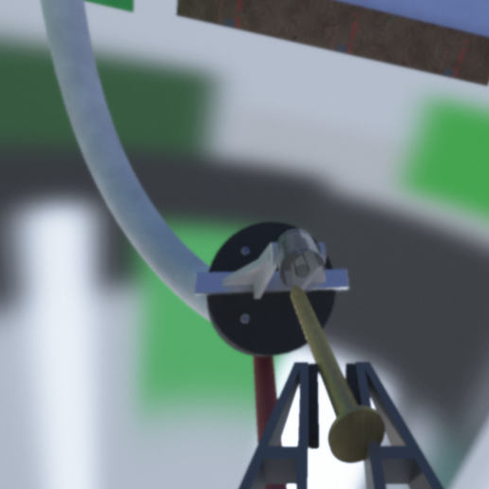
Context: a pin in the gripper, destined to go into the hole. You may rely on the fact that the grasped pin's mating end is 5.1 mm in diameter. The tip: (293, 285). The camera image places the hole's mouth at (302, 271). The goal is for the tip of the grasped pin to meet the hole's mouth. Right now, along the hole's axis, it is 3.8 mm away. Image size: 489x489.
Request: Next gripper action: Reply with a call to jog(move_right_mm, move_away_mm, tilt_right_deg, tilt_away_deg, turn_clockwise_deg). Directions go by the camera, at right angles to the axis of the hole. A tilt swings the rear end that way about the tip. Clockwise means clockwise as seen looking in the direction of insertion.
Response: jog(4.6, -2.8, -5, -2, 0)
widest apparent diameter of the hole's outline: 15 px
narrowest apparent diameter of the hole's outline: 14 px
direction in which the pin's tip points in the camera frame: [-0.23, -0.14, 0.96]
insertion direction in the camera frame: [-0.14, -0.13, 0.98]
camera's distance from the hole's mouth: 13.6 cm
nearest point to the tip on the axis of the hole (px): (303, 275)
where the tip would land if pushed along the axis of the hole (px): (292, 281)
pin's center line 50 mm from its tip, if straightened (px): (314, 378)
